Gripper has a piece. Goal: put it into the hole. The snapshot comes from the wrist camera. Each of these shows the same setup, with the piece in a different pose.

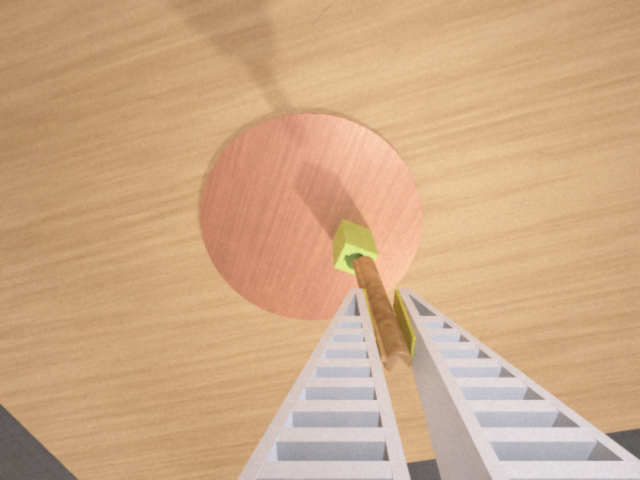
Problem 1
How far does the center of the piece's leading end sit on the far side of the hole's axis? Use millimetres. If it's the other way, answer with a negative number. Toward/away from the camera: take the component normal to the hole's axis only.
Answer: -4.7

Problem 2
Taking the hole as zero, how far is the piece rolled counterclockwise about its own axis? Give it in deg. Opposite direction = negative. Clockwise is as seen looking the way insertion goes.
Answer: +2.3

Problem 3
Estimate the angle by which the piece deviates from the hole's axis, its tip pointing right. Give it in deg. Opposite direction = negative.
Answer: -3.1
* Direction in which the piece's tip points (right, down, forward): [-0.06, -0.47, 0.88]

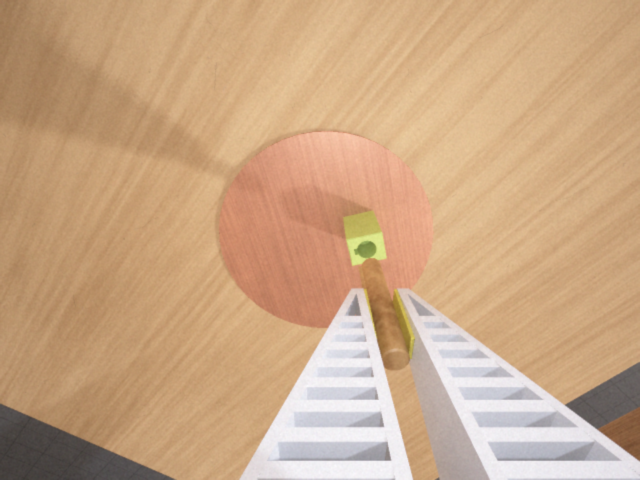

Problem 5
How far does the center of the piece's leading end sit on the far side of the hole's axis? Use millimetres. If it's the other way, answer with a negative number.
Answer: 0.0

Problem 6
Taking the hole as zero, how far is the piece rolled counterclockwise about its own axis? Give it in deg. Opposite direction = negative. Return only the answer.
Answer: 0.0

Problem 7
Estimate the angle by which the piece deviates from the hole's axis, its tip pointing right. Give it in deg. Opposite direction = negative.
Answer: +0.1
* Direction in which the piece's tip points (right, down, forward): [0.00, -0.44, 0.90]

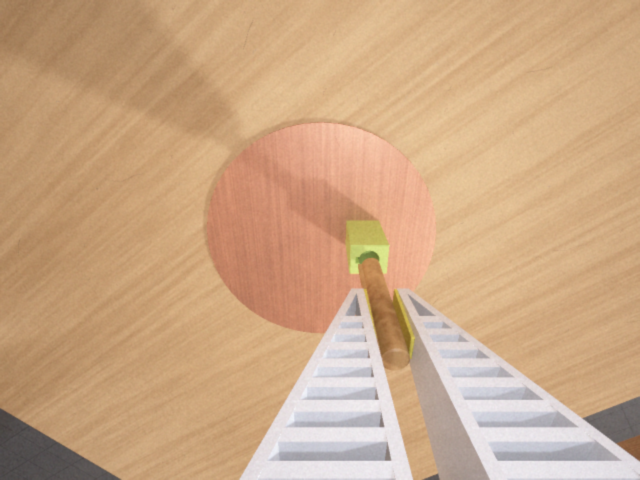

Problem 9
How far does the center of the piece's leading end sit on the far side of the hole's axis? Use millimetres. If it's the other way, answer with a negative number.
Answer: 0.0

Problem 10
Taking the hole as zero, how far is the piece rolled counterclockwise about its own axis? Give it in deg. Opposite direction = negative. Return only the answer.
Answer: 0.0

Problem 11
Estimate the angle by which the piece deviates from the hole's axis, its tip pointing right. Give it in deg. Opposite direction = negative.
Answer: 0.0
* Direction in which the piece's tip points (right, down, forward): [0.00, -0.44, 0.90]
